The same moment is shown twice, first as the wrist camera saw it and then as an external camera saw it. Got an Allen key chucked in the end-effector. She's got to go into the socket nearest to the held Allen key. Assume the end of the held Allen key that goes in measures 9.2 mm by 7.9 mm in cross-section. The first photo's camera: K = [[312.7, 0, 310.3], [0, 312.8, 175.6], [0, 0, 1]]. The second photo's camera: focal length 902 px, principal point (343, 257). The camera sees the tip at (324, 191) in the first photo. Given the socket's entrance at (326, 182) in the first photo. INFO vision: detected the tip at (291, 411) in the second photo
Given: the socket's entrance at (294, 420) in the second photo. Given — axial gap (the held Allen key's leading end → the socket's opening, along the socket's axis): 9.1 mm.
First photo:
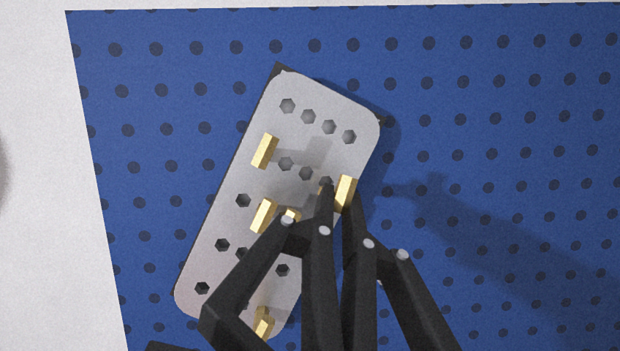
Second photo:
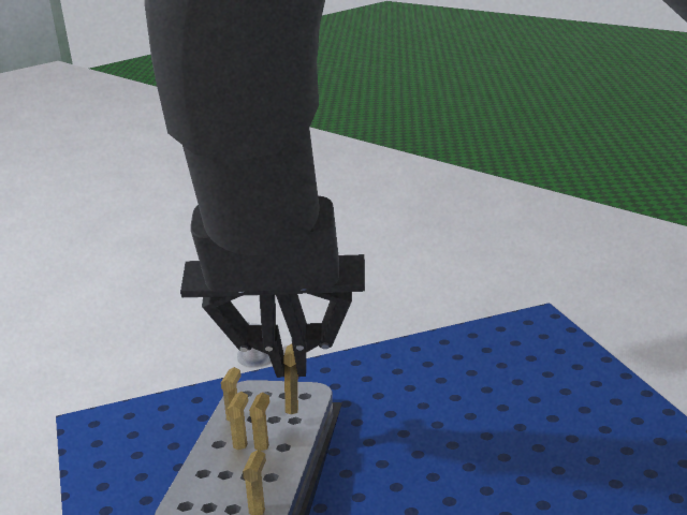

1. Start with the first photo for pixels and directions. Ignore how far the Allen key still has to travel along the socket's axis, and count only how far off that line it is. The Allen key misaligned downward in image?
Yes

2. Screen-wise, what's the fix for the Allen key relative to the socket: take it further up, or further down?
Take it further up on the screen.

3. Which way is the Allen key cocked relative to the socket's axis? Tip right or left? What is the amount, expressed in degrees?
Left, 5°

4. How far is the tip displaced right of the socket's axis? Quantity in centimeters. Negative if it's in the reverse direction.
-0.2

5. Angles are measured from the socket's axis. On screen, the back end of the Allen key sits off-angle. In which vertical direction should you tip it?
Down

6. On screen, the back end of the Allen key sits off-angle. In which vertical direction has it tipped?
Up

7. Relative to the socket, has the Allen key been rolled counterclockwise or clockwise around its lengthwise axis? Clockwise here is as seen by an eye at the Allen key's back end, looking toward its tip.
Counterclockwise

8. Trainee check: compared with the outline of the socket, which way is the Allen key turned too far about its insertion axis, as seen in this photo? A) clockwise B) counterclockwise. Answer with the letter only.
B
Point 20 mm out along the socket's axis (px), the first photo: (331, 189)
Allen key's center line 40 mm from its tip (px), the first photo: (342, 203)
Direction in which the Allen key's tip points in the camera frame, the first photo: [-0.16, -0.09, 0.98]
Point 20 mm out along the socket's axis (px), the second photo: (292, 393)
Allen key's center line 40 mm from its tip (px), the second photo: (290, 353)
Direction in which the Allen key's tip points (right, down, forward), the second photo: [0.00, 0.96, 0.27]
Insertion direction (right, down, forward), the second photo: [0.06, 0.93, 0.36]
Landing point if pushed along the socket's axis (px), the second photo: (292, 424)
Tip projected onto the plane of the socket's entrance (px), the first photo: (322, 188)
